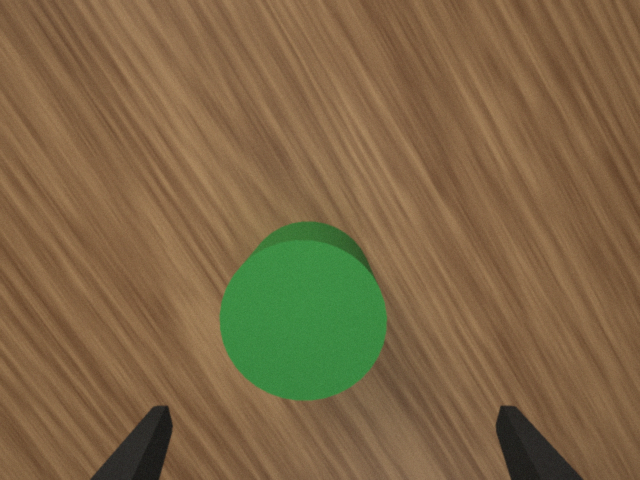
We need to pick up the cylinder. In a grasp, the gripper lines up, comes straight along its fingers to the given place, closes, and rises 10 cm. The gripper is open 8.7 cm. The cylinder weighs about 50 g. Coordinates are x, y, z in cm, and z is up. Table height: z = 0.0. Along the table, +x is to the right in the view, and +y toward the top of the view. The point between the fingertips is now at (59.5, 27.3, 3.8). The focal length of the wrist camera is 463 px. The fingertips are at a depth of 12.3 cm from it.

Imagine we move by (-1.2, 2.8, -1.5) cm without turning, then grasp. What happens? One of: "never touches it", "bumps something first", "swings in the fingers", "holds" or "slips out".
holds

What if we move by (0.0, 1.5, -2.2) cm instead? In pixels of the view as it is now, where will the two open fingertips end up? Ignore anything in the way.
(191, 333) and (474, 332)
